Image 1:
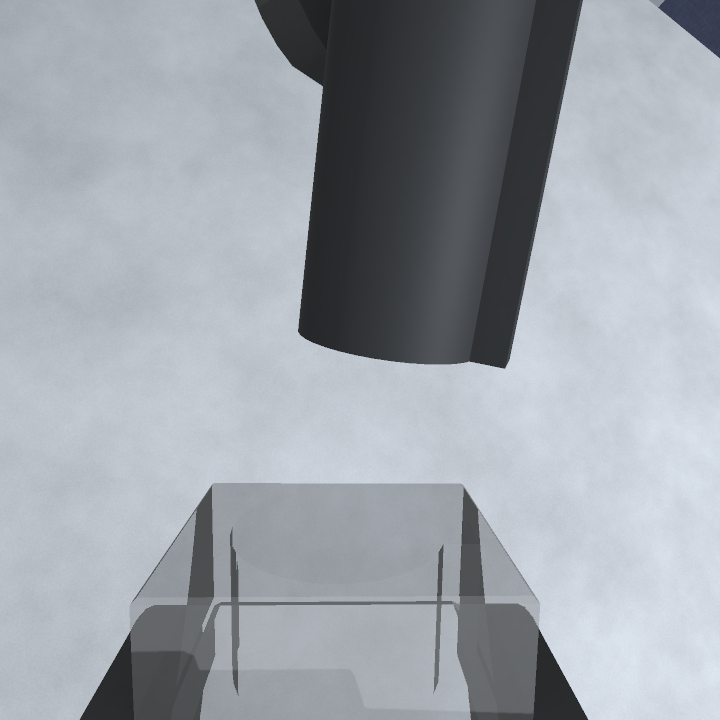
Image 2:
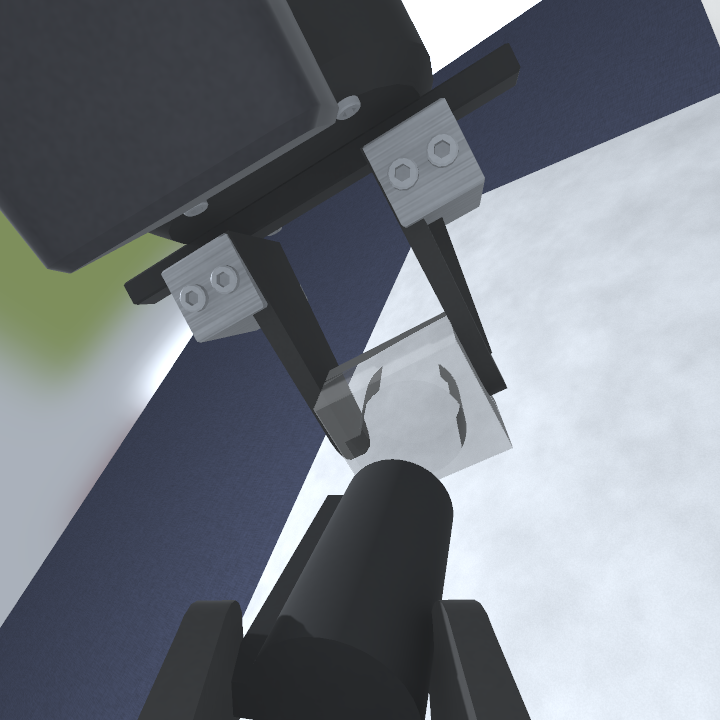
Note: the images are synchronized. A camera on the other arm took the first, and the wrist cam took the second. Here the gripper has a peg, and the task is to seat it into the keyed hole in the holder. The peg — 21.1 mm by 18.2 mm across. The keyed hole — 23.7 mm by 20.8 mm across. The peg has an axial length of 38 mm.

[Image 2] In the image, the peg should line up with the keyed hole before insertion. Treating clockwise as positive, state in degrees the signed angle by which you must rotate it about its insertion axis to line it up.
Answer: -22°
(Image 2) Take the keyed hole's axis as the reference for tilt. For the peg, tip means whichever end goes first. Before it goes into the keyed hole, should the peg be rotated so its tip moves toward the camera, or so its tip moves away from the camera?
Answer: It should be rotated so its tip moves toward the camera.
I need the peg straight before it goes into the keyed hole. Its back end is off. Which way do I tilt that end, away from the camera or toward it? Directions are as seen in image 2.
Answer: Away from the camera.
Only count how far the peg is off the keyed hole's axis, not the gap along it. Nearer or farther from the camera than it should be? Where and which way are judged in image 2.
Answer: farther
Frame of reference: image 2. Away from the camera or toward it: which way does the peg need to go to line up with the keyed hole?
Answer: toward
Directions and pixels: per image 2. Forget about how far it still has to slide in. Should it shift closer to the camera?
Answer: Yes
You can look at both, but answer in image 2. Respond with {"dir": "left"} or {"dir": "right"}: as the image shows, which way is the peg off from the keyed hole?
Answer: {"dir": "left"}
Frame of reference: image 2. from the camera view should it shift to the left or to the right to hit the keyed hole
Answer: to the right
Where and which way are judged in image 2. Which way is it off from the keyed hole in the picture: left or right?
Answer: Left
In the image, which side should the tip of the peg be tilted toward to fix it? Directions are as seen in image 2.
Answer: Left
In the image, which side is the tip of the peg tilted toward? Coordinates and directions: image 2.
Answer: Right
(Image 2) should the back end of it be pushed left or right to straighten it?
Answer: right
